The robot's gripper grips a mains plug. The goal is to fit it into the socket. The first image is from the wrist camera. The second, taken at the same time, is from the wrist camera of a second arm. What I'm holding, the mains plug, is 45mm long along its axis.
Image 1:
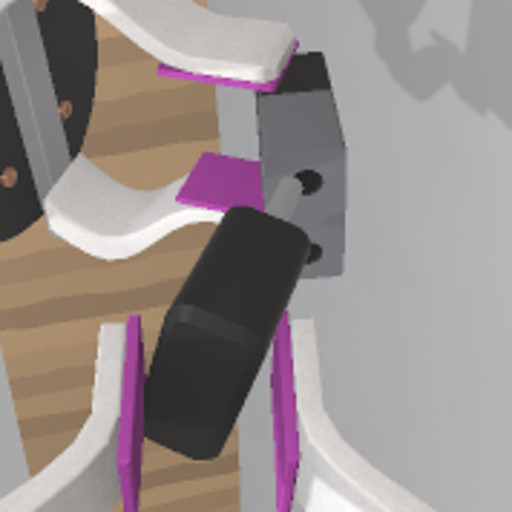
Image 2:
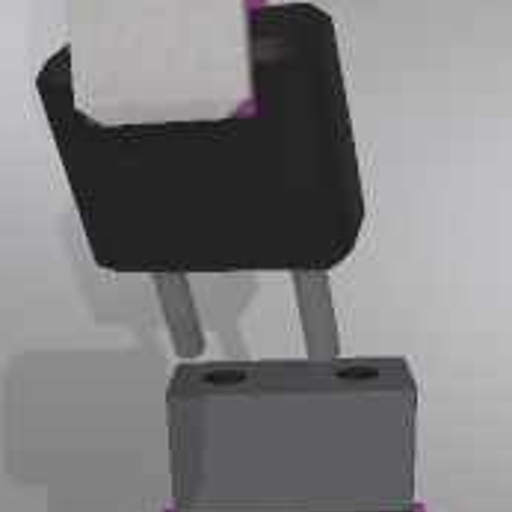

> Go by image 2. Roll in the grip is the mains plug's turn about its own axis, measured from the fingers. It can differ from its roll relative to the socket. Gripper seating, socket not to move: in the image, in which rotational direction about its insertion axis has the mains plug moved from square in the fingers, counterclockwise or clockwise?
Clockwise

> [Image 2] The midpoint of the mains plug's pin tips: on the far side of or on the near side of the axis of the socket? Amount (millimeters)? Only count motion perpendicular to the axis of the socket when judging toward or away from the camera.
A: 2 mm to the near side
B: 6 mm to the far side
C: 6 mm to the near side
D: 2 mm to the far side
C

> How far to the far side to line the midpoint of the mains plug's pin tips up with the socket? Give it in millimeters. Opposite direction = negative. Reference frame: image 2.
6

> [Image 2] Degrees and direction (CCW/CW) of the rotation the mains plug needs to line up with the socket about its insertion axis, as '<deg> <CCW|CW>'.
17 CCW

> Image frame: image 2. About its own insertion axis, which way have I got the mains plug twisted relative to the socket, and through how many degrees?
Clockwise, through 17 degrees.

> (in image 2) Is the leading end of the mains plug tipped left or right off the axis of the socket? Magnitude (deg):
8° right

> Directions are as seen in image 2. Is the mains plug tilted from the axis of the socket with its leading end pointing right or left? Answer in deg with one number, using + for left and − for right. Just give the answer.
-8

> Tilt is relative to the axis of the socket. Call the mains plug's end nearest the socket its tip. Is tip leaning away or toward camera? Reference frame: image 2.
away

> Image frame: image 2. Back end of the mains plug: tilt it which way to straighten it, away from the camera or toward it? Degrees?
Away from the camera, 20°

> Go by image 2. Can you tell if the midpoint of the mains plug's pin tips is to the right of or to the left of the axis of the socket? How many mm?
5 mm left

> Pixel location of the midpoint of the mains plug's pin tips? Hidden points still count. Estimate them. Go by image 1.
[278, 223]

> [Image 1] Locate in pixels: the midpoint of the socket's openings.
[306, 219]

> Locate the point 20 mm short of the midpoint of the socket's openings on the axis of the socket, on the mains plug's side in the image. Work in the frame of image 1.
[317, 297]

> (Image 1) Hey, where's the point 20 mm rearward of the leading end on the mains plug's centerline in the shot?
[244, 291]

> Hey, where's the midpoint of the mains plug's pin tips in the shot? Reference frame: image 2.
[256, 353]

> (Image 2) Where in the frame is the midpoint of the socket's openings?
[291, 375]

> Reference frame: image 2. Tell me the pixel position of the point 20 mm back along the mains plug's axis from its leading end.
[225, 225]

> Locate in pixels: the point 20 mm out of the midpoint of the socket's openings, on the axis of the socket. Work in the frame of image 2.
[286, 236]

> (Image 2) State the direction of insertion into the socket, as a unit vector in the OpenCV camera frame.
[0.07, 0.97, 0.24]

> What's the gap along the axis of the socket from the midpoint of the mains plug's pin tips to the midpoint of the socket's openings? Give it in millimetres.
5 mm

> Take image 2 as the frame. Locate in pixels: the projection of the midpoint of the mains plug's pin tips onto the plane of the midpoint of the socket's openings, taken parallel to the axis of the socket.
[257, 390]

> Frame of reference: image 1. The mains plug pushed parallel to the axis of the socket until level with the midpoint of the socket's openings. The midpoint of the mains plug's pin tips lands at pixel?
[276, 204]

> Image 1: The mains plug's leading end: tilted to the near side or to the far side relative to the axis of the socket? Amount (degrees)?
10° to the far side

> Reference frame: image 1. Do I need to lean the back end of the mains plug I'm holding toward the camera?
No.
